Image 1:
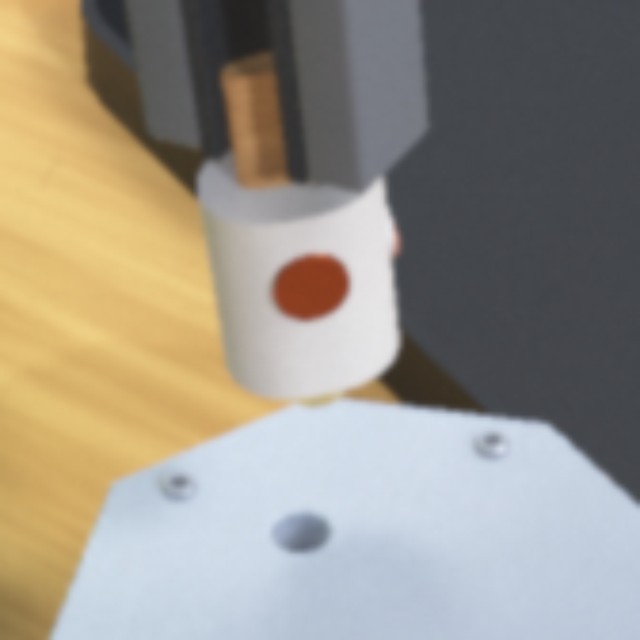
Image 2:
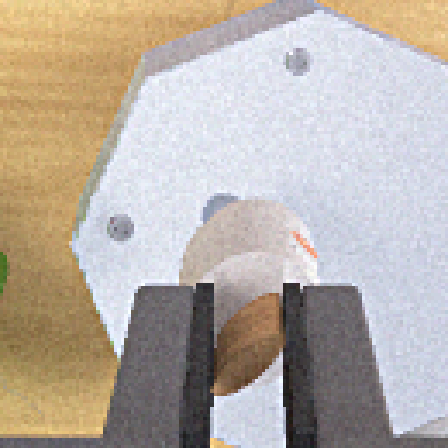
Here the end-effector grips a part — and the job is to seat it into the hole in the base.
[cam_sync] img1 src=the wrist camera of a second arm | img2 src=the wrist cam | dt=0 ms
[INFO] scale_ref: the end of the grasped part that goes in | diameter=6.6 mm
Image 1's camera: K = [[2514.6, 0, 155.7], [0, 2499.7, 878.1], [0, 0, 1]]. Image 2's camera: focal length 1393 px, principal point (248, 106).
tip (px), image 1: (316, 389)
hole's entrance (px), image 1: (300, 530)
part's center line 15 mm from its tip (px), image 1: (302, 280)
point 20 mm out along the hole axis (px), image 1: (298, 397)
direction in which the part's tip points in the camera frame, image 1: [0.15, 0.63, 0.76]
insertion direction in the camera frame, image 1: [0.05, 0.64, 0.77]
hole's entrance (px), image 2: (224, 215)
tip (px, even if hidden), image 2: (247, 247)
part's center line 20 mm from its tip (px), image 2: (247, 297)
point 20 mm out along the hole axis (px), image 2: (232, 249)
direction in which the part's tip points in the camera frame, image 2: [0.00, -0.22, 0.97]
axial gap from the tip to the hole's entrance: 21 mm
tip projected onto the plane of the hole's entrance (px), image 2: (236, 211)
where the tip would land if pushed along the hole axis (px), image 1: (317, 533)

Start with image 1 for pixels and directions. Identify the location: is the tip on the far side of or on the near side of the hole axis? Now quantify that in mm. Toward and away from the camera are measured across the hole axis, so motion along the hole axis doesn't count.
1 mm to the near side

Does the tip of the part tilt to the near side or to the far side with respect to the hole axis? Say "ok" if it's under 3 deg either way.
ok

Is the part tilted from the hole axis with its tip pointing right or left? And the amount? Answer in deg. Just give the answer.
6 deg right

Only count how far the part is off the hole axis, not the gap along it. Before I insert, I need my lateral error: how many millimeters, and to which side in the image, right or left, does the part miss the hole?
2 mm, right

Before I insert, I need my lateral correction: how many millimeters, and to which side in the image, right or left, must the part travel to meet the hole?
2 mm, left

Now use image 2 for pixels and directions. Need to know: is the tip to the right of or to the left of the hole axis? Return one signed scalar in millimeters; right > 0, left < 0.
+2

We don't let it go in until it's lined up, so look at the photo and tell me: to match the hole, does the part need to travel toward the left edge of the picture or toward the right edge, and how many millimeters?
Toward the left edge, 2 mm
